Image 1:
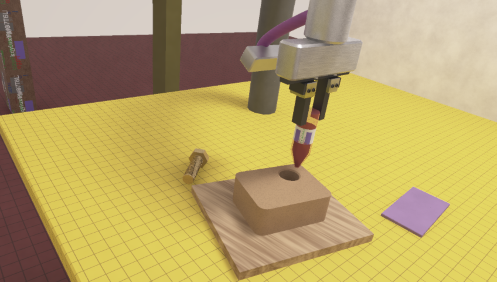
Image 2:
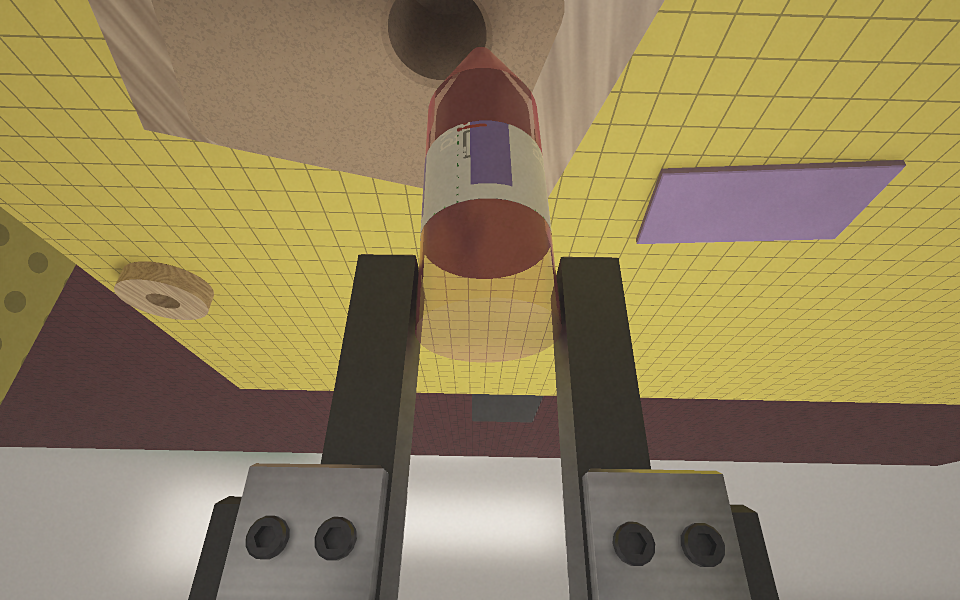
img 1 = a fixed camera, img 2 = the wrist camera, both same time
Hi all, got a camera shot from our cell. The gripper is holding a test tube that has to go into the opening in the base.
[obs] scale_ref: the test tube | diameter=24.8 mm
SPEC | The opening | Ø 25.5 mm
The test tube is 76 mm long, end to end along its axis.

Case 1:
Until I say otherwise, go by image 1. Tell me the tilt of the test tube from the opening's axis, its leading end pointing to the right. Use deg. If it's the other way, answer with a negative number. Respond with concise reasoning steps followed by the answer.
Leading end at [296, 166]
50 mm back along its center line: [304, 131]
If it were straight, that would be at [303, 131]
The difference has a component of 0.9 px to the right
At about 0.84 px/mm, that's 0.9 / 0.84 = 1.1 mm
Its back end leans asin(1.1 / 50) = 1° that way, so its leading end points to the left
Answer: -1
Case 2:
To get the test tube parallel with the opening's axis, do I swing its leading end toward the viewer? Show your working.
If it were straight, the test tube would be seen about 61° from end-on
It's seen about 63° from end-on
Its back end leans 63 - 61 = 2° away from the viewer, so its leading end points toward the viewer
Answer: no
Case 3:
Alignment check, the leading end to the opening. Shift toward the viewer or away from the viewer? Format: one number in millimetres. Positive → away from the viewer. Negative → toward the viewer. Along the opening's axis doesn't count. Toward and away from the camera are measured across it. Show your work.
Image 1: leading end at [296, 166], opening at [289, 174]
Image 2: leading end at [481, 58], opening at [437, 38]
Let g be the gap along the axis, d the offset away from image 1's camera, and s the offset to the right in image 1
s ≈ 7.1 mm
In image 1 it looks 11.3 mm out along the axis: 0.86 g + 0.51 d = 11.3
In image 2 it looks 2.4 mm out along the axis: 0.52 g - 0.63 d + 0.58 s = 2.4
Solving: g = 7.7 mm, d = 9.1 mm
Answer: -9.1
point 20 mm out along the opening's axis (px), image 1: [292, 160]
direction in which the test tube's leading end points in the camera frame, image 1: [-0.14, 0.90, 0.42]
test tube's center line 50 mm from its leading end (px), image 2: [485, 213]
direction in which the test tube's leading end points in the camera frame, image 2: [-0.02, -0.87, 0.49]
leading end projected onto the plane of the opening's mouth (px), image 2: [481, 40]
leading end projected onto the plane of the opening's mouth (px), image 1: [295, 172]
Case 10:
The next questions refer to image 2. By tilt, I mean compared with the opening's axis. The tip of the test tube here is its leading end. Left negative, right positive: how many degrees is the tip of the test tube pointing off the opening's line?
-2°
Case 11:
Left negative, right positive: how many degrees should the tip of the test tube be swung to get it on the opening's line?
2°
